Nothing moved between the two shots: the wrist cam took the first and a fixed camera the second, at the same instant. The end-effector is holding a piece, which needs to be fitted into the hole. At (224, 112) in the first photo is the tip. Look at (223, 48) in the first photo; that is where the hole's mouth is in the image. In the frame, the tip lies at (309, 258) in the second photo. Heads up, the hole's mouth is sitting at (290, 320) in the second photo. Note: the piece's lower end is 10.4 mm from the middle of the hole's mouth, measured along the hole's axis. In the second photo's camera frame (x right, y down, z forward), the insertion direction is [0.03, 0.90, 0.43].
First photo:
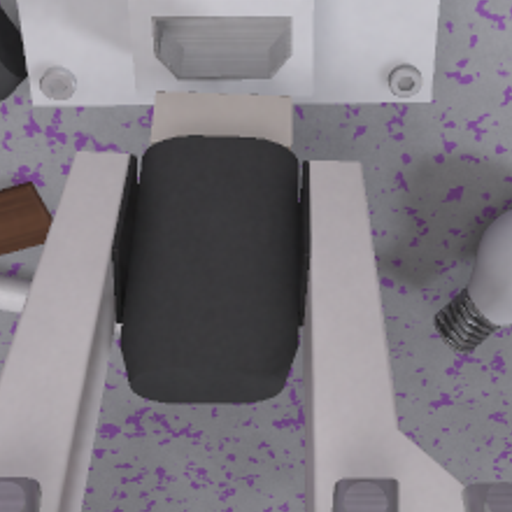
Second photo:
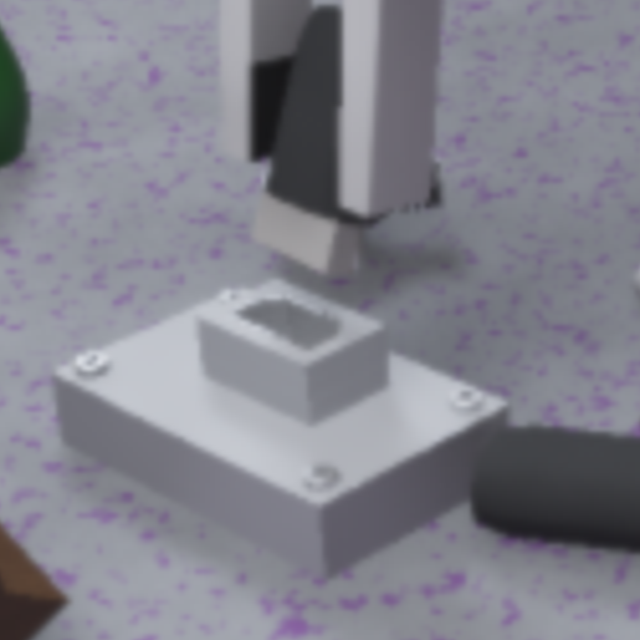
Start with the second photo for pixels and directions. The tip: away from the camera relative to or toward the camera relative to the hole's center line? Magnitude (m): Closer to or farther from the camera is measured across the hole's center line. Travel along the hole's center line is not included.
Away, 0.0043 m
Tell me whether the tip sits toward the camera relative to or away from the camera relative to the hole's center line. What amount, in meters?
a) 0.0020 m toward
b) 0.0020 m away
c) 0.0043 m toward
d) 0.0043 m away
d
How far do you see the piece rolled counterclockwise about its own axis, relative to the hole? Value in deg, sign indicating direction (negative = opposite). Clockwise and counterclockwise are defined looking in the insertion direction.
-3
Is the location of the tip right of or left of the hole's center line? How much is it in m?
Right, 0.0046 m
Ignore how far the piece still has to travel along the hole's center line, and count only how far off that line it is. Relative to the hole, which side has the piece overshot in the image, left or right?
Right
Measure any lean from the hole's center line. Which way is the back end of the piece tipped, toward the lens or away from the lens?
Away from the lens
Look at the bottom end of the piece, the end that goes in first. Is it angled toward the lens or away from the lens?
toward
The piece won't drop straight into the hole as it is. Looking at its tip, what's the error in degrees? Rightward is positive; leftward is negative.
-18°
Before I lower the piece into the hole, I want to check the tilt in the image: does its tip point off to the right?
No
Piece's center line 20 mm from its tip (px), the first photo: (217, 218)
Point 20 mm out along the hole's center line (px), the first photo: (217, 111)
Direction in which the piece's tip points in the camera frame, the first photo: [-0.04, -0.78, 0.62]
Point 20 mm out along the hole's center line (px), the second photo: (280, 223)
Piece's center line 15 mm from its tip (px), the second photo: (327, 180)
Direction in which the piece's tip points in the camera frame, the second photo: [-0.24, 0.96, 0.17]
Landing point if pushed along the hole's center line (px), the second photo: (314, 307)
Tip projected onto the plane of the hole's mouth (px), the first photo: (227, 80)
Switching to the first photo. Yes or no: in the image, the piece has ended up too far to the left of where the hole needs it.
No
